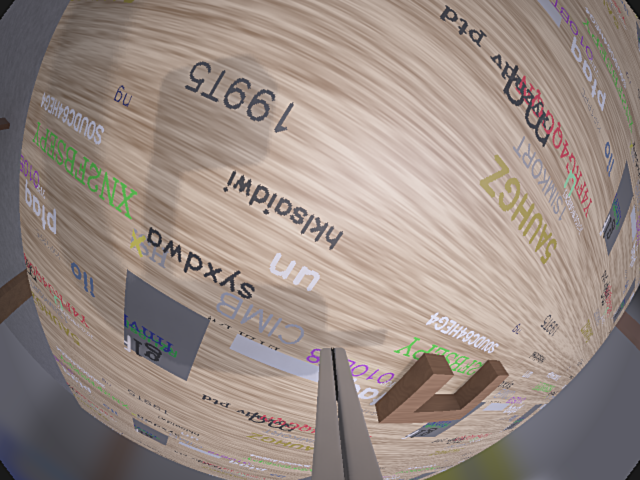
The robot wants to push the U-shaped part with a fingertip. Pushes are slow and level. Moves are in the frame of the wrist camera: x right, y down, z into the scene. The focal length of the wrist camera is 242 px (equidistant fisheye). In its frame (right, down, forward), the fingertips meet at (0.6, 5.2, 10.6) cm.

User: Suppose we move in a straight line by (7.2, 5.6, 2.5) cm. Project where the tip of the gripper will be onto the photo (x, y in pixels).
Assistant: (432, 395)

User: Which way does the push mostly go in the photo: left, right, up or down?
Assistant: right

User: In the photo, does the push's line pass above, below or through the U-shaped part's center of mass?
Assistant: Through it

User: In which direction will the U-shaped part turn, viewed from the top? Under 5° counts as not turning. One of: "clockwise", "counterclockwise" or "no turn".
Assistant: no turn
